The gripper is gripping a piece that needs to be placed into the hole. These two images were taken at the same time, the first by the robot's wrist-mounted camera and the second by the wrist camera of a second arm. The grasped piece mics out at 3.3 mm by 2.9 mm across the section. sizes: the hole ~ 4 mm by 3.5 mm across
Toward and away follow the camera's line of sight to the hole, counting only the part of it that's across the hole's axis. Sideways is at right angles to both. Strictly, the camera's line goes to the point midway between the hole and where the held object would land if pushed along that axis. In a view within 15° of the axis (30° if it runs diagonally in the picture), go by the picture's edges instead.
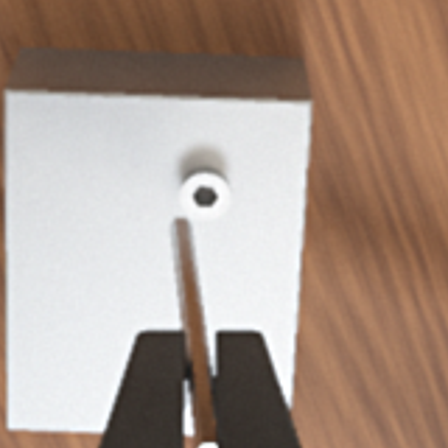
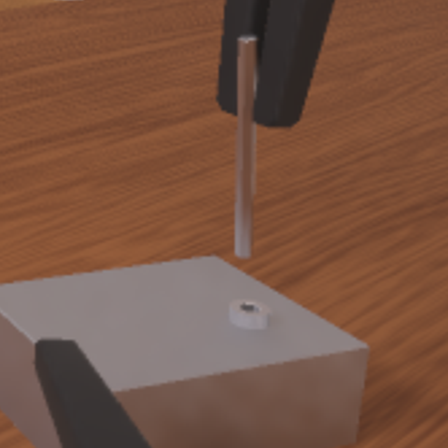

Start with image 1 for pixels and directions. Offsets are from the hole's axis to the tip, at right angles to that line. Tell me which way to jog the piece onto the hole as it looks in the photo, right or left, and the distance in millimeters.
Right, 3.5 millimeters
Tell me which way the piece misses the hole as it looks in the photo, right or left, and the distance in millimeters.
Left, 3.5 millimeters
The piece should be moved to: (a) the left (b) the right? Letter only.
b
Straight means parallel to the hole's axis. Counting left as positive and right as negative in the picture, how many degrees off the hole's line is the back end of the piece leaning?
-5°
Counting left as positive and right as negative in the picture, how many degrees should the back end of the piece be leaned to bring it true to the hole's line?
5°
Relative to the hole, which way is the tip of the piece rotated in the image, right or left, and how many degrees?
Left, 5 degrees
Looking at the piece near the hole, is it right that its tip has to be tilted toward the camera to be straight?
No
